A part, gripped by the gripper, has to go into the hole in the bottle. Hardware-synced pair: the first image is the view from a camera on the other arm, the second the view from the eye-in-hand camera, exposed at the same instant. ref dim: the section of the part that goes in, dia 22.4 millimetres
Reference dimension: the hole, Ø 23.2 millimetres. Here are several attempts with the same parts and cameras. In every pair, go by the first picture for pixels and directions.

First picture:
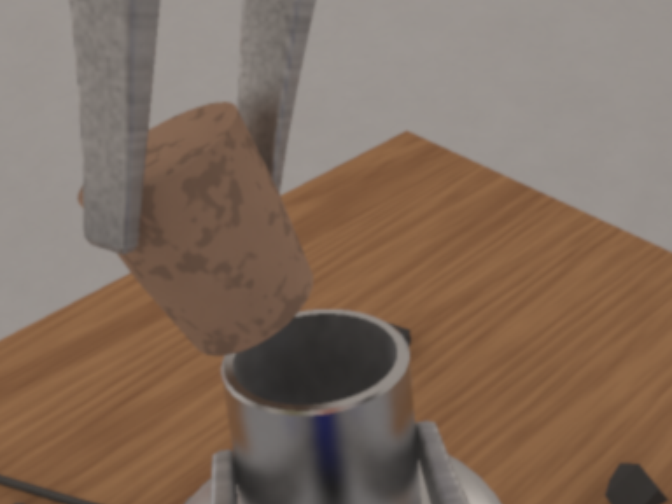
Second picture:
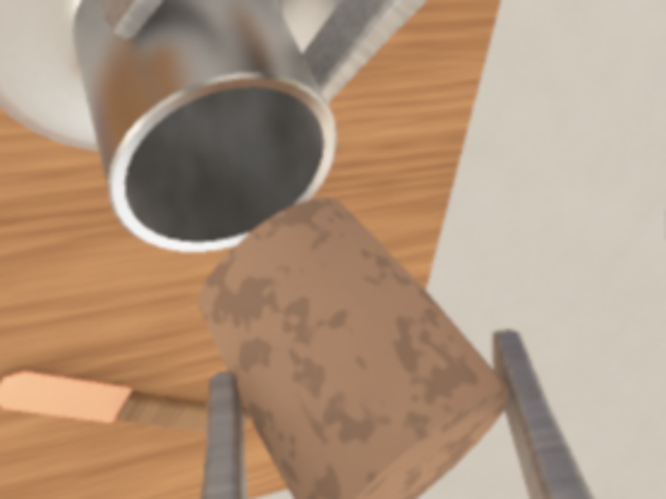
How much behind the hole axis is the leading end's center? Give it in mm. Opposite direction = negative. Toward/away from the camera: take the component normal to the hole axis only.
3
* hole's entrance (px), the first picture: (314, 354)
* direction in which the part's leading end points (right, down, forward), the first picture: [0.45, 0.84, 0.31]

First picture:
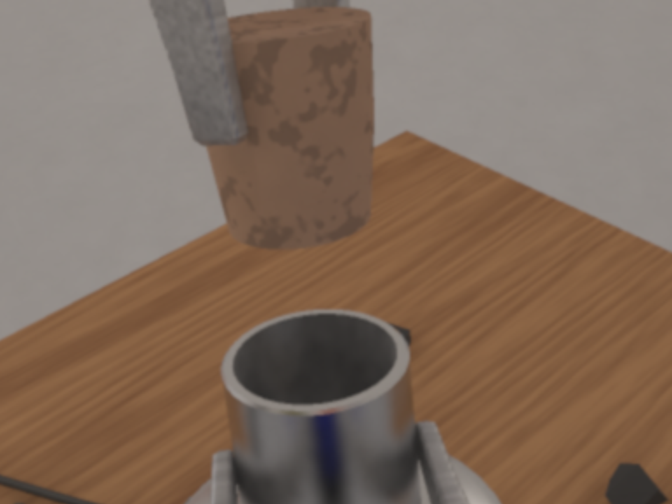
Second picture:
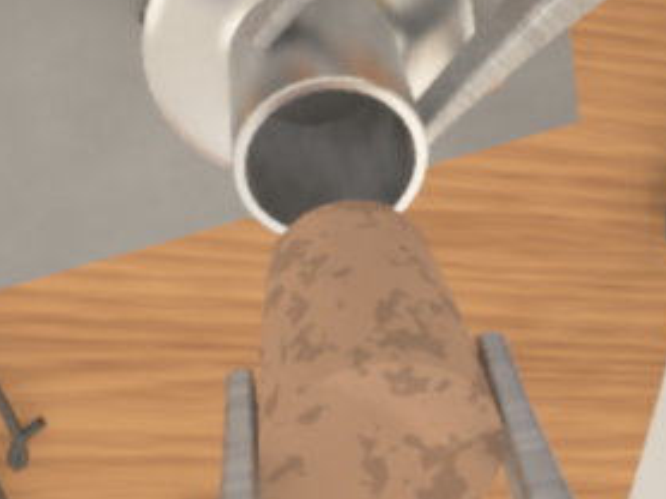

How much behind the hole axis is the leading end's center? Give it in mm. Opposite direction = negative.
0
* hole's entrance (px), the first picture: (314, 354)
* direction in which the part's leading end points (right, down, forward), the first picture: [0.11, 0.96, 0.25]

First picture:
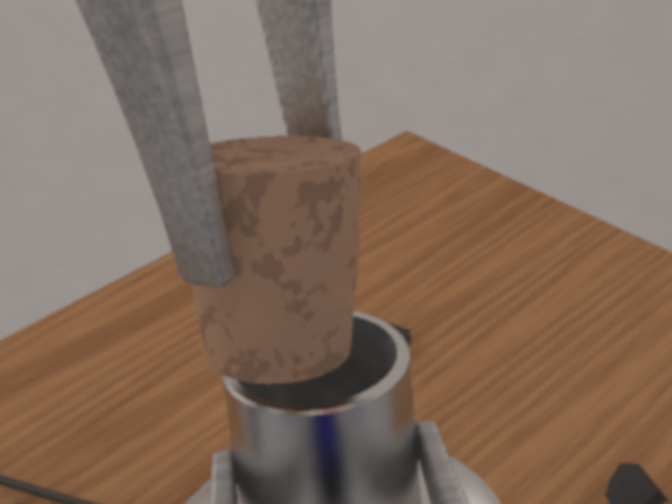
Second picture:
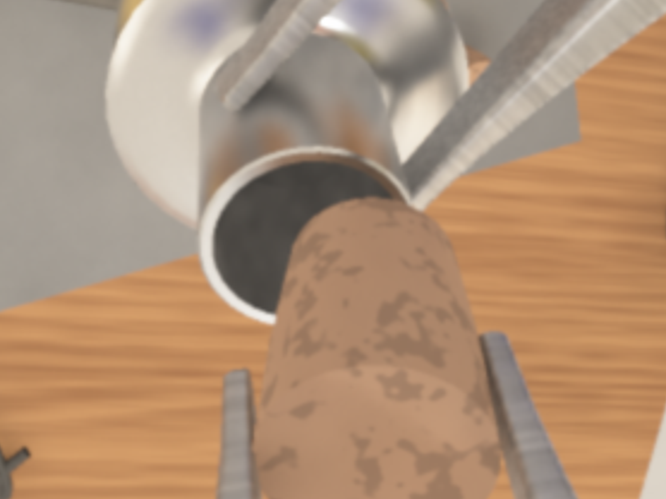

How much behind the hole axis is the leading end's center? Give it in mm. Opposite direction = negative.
-5
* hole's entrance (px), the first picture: (314, 354)
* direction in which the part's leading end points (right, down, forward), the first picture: [0.04, 0.99, 0.14]

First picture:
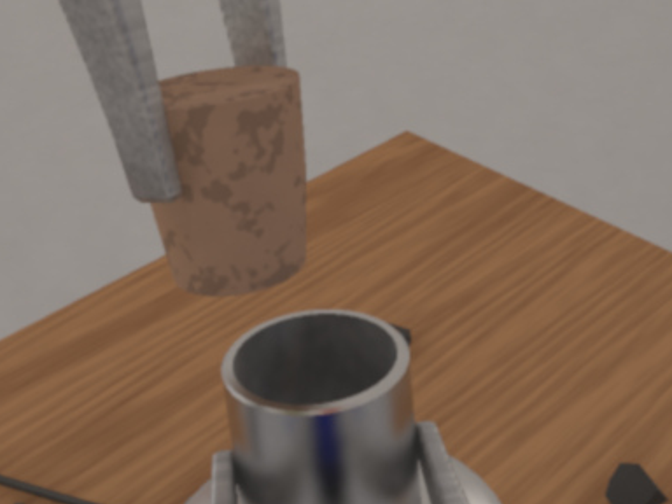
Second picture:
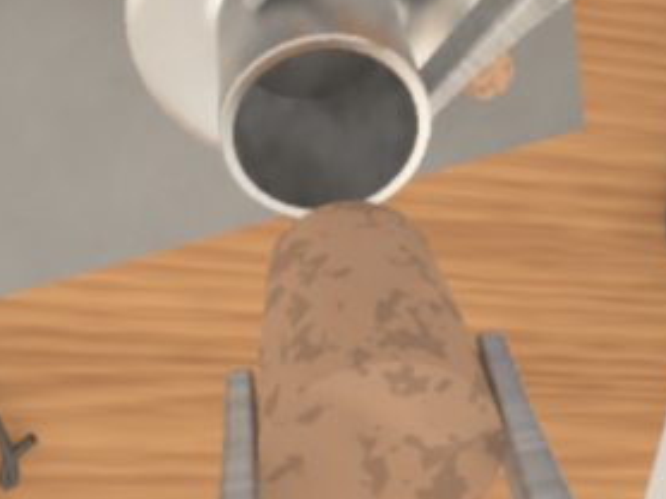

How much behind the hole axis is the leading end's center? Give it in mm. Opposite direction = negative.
6
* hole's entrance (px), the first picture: (314, 354)
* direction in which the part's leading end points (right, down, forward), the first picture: [0.12, 0.96, 0.24]
